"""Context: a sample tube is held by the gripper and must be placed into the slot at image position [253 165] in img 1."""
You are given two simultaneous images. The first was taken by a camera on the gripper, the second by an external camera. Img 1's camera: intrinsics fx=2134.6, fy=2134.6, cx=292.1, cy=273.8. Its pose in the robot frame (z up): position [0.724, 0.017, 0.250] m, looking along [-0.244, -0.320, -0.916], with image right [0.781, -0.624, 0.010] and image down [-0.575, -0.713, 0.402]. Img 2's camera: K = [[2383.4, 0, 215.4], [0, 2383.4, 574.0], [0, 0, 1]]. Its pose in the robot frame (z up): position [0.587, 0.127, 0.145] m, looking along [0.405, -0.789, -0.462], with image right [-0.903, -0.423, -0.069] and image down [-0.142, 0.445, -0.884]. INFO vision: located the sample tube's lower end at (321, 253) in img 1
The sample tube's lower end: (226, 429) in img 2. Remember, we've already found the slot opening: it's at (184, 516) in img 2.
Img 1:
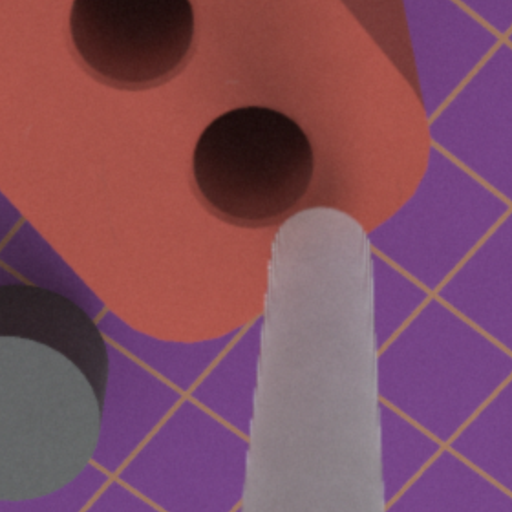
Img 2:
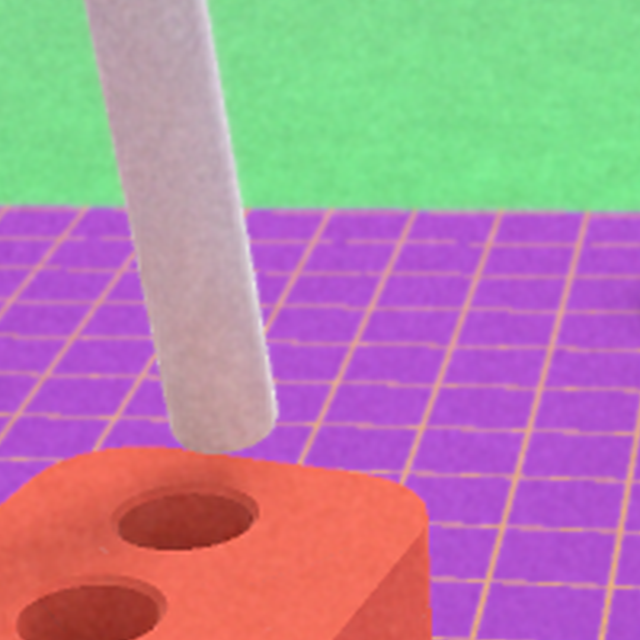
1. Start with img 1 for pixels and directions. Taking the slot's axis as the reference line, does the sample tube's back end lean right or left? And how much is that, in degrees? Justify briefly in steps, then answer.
Tip at (321, 253)
50 mm back along its center line: (315, 434)
If it were straight, that would be at (335, 508)
The difference has a component of 19.3 px left
At about 13.06 px/mm, that's 19.3 / 13.06 = 1.5 mm
Its back end leans asin(1.5 / 50) = 2° that way, so its tip points right
Final answer: Left, 2 deg
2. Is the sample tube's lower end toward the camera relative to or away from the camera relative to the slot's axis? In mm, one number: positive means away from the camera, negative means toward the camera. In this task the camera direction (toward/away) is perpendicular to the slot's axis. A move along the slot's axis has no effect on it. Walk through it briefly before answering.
Img 1: tip at (321, 253), slot at (253, 165)
Img 2: tip at (226, 429), slot at (184, 516)
Let g be the gap along the axis, d the offset away from img 1's camera, and s the offset to the right in img 1
s ≈ 6.5 mm
In img 1 it looks 8.5 mm out along the axis: 0.36 g + 0.93 d - 0.04 s = 8.5
In img 2 it looks 7.6 mm out along the axis: 0.9 g + 0.18 d + 0.4 s = 7.6
Solving: g = 4.0 mm, d = 7.9 mm
Final answer: +7.9
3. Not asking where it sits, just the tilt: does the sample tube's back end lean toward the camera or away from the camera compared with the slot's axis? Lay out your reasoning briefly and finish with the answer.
Tip at (321, 253)
50 mm back along its center line: (315, 434)
If it were straight, that would be at (335, 508)
The difference has a component of 71.9 px toward the camera
At about 11.47 px/mm, that's 71.9 / 11.47 = 6.3 mm
Its back end leans asin(6.3 / 50) = 7° that way, so its tip points away from the camera
Final answer: Toward
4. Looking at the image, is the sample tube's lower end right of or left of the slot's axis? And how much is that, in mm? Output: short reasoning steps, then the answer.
Tip at (321, 253), slot at (253, 165)
Gap along the axis ≈ 4.0 mm
Pushed straight in, it lands at (320, 238)
Its miss has a component of 65.6 px right
Scale that way ≈ 10.05 px/mm
Offset = 65.6 / 10.05 = 6.5 mm
Final answer: Right, 6.5 mm
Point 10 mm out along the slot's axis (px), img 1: (252, 203)
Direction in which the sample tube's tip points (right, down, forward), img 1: [0.02, -0.28, 0.96]
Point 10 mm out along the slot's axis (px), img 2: (175, 412)
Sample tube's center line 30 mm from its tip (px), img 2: (168, 122)
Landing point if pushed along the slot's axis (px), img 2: (228, 468)
